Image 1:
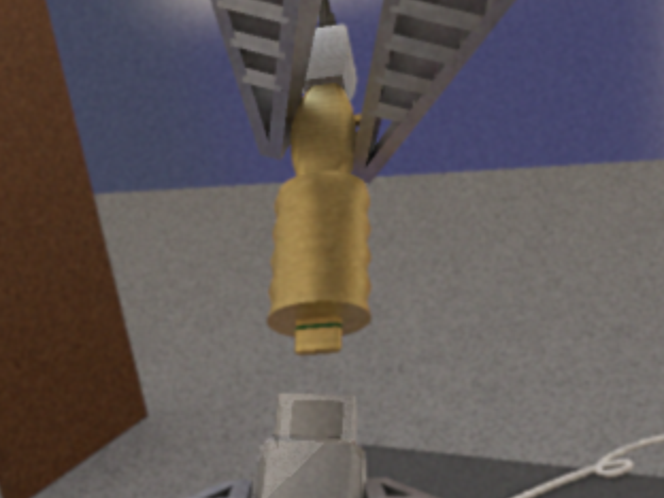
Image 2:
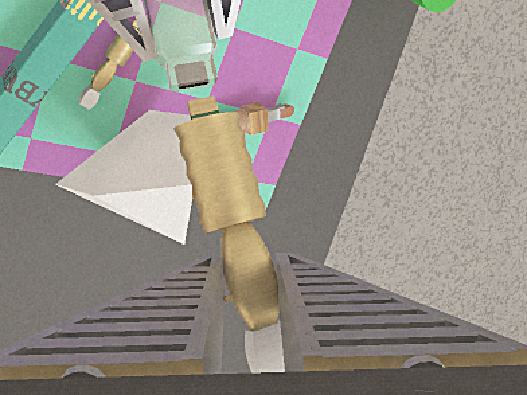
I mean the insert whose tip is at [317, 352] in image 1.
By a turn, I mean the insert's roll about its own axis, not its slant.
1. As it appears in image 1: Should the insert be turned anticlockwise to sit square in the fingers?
no
